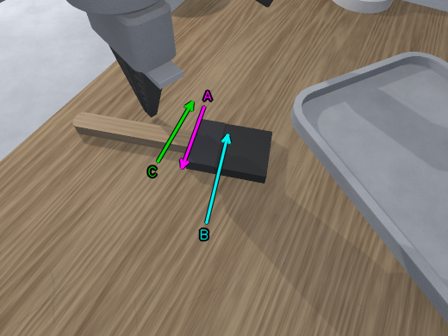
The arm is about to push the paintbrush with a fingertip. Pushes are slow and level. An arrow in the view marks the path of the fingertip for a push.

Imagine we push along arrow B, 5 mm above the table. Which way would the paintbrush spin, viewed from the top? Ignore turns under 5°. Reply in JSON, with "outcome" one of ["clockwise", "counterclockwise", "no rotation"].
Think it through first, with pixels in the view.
The push goes from [206, 222] to [227, 135].
In the view, it goes mostly up.
The center of mass is at [190, 142].
The push's line passes right of the center of mass.
Pushing up, right of the center of mass, turns it counterclockwise.
Answer: {"outcome": "counterclockwise"}
